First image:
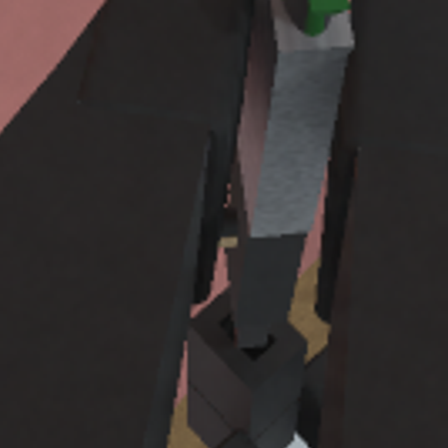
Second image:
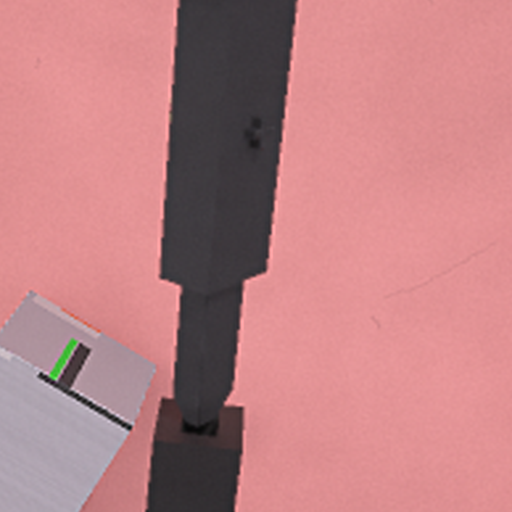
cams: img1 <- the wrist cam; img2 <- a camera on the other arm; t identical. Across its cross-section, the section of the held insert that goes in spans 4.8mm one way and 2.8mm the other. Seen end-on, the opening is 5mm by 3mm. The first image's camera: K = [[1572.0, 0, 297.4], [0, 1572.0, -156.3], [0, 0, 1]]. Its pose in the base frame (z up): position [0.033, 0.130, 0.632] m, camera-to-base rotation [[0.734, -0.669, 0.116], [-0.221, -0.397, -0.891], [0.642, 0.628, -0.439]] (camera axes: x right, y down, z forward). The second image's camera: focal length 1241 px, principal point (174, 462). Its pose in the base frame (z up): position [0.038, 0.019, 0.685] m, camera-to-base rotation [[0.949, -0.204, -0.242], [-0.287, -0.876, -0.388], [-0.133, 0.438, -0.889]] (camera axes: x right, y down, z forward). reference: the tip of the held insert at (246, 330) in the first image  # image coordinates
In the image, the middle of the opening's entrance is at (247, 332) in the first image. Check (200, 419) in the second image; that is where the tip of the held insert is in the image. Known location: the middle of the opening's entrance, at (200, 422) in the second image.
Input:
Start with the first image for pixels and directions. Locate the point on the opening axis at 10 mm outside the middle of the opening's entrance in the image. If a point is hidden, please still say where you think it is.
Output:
(250, 286)

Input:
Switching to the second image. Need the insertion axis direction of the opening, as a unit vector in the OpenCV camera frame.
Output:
[-0.10, 0.90, 0.42]

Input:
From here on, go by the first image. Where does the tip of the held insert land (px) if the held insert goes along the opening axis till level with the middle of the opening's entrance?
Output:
(246, 331)

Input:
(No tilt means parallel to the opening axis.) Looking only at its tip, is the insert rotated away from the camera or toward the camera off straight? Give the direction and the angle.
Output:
Away from the camera, 3°

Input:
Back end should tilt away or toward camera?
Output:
away

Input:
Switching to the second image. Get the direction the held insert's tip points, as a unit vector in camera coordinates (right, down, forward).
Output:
[-0.07, 0.87, 0.48]

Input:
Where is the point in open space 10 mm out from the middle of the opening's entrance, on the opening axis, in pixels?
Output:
(213, 305)

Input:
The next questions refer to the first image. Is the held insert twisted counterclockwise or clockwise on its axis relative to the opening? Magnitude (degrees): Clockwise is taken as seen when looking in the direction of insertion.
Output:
clockwise, 35°

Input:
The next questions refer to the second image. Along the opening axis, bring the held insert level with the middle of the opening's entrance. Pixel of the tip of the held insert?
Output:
(200, 422)

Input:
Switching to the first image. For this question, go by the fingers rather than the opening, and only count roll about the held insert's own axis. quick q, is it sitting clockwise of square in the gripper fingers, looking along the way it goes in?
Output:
no

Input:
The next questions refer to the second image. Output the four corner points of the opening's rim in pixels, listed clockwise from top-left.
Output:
(183, 408), (219, 413), (217, 437), (179, 432)

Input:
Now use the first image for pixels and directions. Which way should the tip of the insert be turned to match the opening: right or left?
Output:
Right

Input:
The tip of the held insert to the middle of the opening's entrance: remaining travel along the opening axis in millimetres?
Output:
0.2 mm

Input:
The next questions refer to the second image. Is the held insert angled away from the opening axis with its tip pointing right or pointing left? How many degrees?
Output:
right, 1°

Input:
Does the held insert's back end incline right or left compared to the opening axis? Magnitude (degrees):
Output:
left, 1°

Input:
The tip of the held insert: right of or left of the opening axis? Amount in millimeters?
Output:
0.0 mm
